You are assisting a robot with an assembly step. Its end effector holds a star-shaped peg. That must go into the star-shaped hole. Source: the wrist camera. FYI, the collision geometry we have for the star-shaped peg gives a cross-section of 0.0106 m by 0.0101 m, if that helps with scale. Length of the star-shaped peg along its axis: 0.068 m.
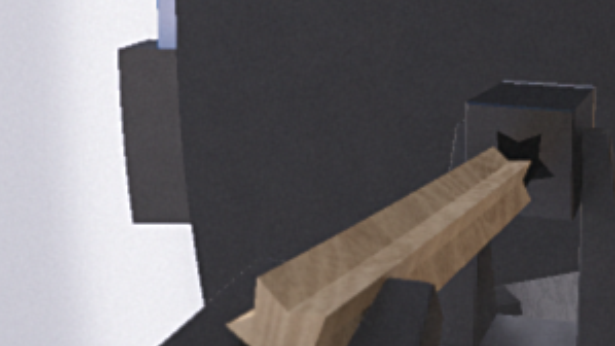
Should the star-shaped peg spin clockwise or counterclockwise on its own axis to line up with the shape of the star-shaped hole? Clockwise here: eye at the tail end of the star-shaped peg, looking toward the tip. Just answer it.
counterclockwise
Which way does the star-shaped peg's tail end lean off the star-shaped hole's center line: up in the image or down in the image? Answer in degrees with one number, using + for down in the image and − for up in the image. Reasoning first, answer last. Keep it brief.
Tip at [503, 178]
50 mm back along its center line: [371, 277]
If it were straight, that would be at [391, 297]
The difference has a component of 17.6 px up in the image
At about 8.84 px/mm, that's 17.6 / 8.84 = 2.0 mm
Its tail end leans asin(2.0 / 50) = 2° that way, so its tip points down in the image
Final answer: -2
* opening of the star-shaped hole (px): [518, 162]
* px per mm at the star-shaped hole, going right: 5.5
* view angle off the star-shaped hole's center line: 19 deg
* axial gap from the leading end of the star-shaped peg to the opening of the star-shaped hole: 11.2 mm
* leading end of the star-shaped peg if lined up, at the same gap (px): [503, 178]
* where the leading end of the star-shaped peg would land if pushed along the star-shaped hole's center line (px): [518, 163]
